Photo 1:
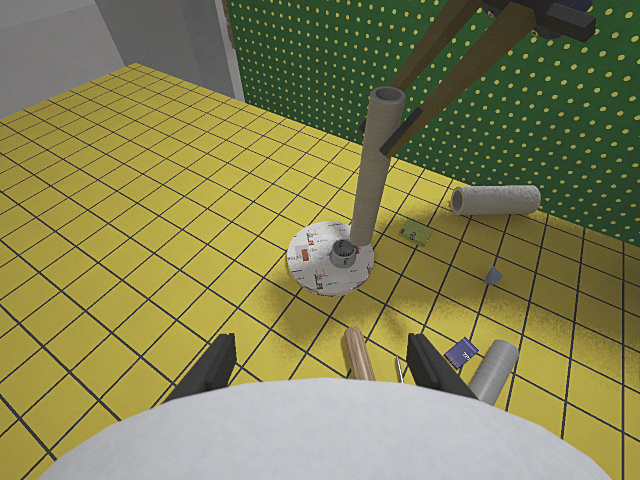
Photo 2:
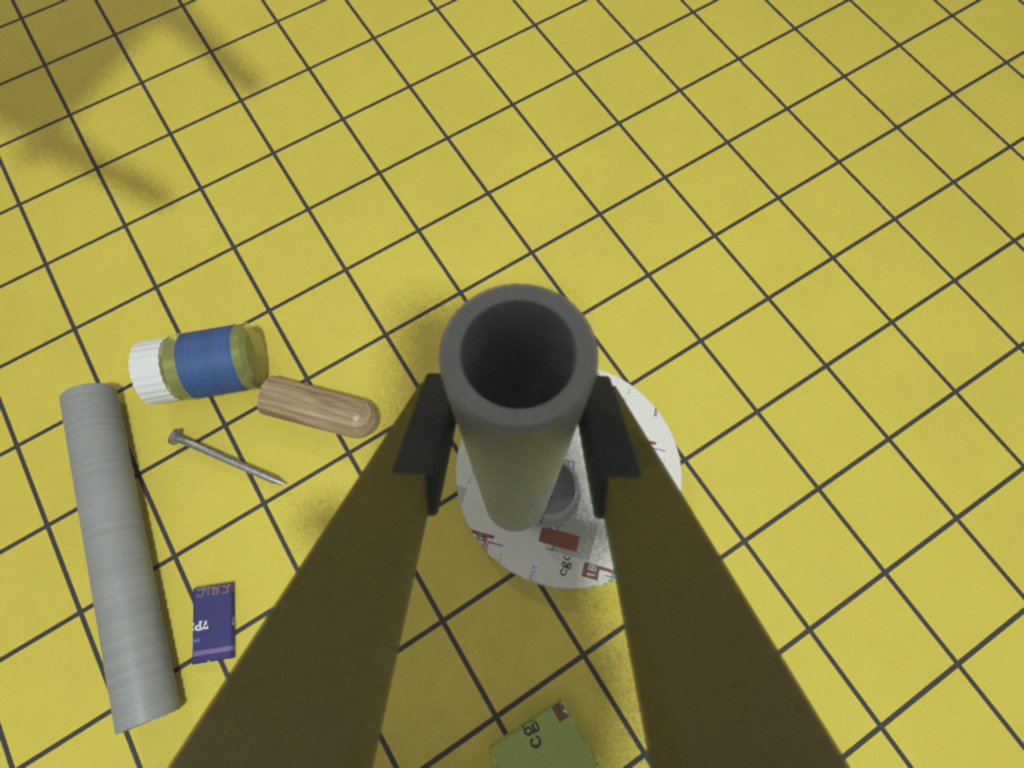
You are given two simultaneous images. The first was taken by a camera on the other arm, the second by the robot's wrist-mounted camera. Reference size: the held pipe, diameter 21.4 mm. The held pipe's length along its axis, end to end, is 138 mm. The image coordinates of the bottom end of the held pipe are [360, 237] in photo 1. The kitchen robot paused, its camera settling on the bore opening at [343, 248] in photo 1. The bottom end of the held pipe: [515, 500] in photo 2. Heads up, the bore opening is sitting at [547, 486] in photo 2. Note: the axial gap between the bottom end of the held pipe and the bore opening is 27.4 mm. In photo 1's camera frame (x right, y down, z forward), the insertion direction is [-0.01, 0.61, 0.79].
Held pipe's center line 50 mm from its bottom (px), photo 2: [516, 473]
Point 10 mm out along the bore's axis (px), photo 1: [344, 242]
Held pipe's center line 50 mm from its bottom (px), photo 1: [367, 200]
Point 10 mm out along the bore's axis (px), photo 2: [548, 482]
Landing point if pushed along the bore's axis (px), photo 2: [515, 510]
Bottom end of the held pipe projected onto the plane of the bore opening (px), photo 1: [357, 254]
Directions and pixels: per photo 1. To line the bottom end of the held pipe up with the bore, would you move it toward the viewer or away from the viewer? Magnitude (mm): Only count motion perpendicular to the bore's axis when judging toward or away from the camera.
Away, 4.6 mm
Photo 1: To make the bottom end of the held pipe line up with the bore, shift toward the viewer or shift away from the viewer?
Away
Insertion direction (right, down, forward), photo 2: [0.00, 0.32, 0.95]
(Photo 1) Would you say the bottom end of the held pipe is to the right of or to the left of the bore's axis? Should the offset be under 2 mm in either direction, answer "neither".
Right
